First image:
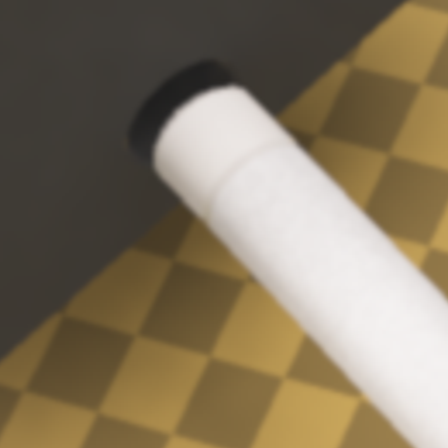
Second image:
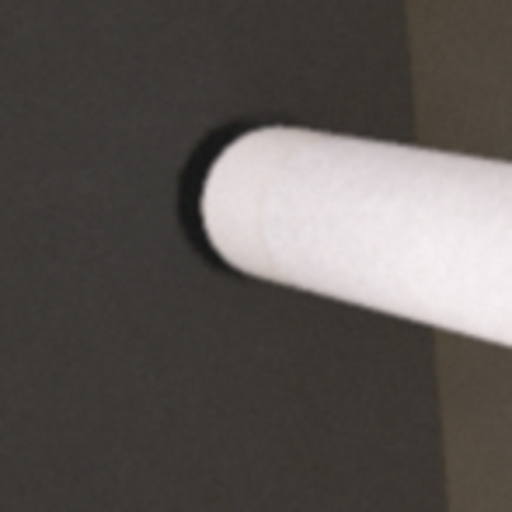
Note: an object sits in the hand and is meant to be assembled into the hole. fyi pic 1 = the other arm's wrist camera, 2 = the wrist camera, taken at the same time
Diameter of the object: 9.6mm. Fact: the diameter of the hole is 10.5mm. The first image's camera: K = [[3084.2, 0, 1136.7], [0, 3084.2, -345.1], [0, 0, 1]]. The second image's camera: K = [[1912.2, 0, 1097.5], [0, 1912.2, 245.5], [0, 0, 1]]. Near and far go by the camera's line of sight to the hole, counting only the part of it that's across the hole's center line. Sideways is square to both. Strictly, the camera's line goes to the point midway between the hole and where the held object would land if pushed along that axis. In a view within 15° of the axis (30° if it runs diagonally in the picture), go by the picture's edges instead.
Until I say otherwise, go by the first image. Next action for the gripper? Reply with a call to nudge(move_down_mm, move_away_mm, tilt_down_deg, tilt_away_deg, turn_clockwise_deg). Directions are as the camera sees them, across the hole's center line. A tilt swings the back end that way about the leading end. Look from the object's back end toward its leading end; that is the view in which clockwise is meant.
nudge(0.0, 0.3, -2, -1, 0)
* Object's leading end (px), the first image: x=196, y=125
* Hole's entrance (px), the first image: x=183, y=113
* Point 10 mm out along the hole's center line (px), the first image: x=254, y=183
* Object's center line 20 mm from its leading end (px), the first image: x=339, y=276
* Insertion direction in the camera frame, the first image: [-0.73, -0.53, 0.42]
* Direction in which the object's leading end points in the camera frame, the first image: [-0.72, -0.56, 0.41]
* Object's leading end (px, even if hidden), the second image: x=272, y=201
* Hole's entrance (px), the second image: x=263, y=198
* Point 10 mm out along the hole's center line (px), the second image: x=334, y=210
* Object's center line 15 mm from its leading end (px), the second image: x=391, y=227
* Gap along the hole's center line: 2.0 mm
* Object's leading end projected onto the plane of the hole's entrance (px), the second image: x=259, y=199
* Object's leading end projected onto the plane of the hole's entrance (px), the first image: x=182, y=111
